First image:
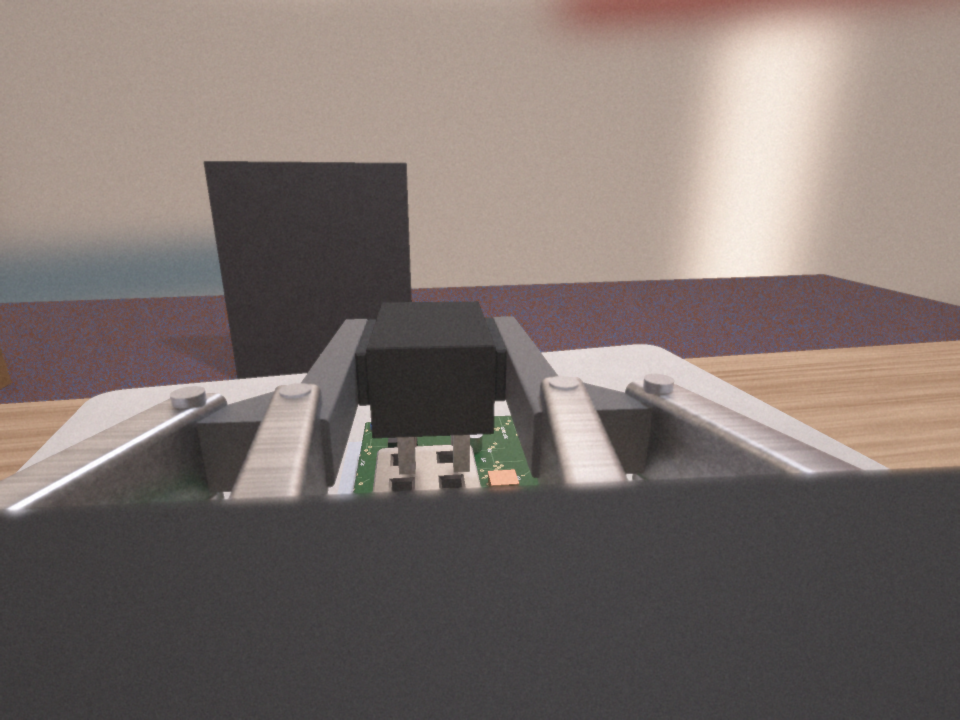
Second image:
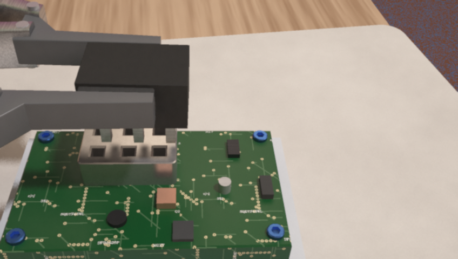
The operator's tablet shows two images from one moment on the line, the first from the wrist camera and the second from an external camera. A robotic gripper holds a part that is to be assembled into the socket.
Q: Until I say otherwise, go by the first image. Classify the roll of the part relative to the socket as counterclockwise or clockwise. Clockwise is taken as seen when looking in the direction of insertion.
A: clockwise
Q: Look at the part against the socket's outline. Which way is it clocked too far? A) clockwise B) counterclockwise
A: A
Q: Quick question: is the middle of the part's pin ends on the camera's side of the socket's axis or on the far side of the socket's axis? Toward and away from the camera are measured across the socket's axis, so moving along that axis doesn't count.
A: far side
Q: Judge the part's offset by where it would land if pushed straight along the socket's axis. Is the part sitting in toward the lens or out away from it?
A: out
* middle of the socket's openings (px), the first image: [426, 483]
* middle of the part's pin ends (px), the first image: [433, 443]
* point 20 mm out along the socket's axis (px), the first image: [424, 407]
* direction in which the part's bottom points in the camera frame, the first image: [-0.01, 0.94, 0.34]
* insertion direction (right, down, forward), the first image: [-0.01, 0.94, 0.34]
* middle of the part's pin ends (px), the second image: [140, 128]
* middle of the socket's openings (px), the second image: [129, 140]
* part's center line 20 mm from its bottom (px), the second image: [137, 87]
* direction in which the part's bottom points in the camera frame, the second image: [-0.06, 0.74, 0.67]
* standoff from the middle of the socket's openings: 8.1 mm
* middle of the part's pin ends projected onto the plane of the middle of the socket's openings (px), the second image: [142, 143]
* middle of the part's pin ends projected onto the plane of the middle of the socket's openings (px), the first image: [434, 471]
